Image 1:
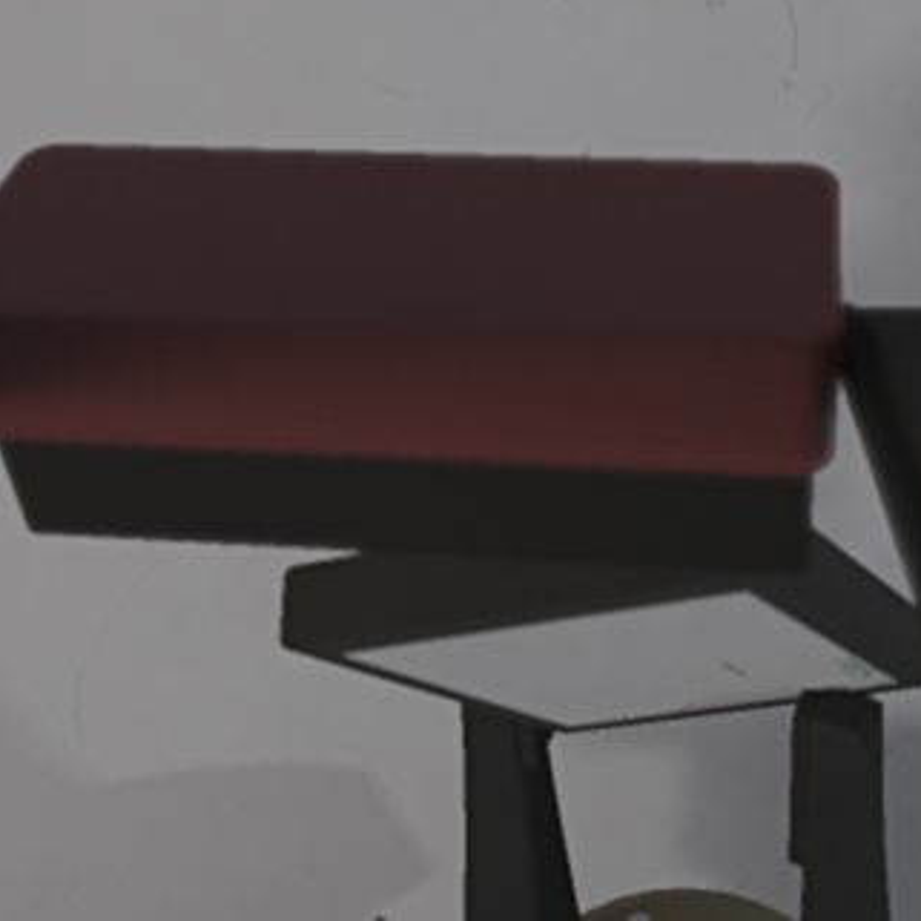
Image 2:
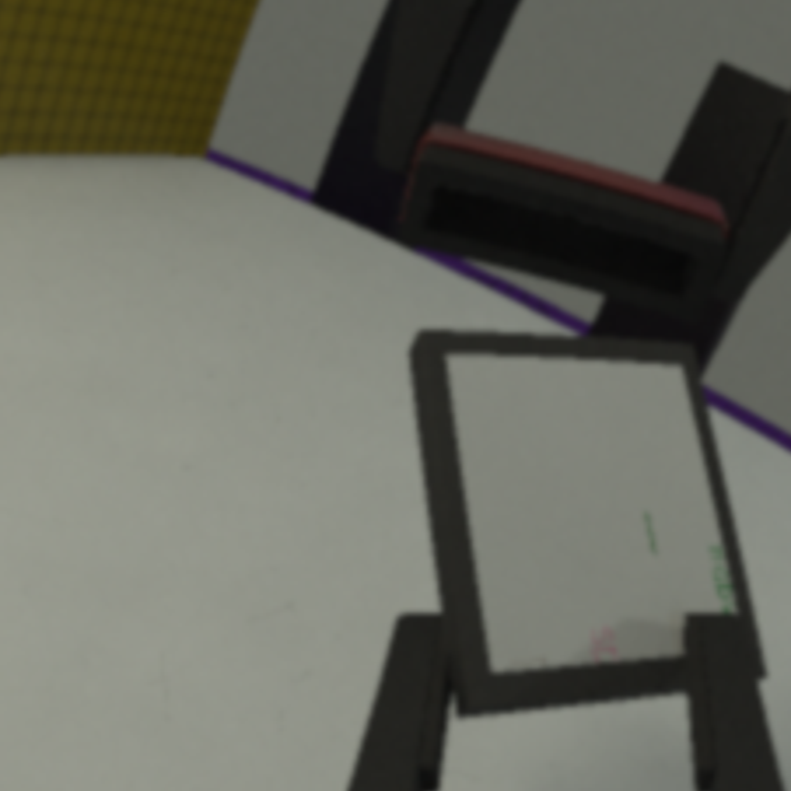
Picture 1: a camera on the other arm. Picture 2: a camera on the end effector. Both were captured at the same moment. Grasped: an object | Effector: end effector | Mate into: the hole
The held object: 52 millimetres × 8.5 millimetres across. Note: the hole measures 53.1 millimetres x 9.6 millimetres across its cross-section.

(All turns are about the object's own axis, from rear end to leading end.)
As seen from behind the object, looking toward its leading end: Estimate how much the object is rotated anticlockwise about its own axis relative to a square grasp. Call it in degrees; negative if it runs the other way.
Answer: -23
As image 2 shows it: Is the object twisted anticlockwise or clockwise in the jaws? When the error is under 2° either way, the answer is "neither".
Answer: clockwise
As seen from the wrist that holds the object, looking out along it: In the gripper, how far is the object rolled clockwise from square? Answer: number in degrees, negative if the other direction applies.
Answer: 23
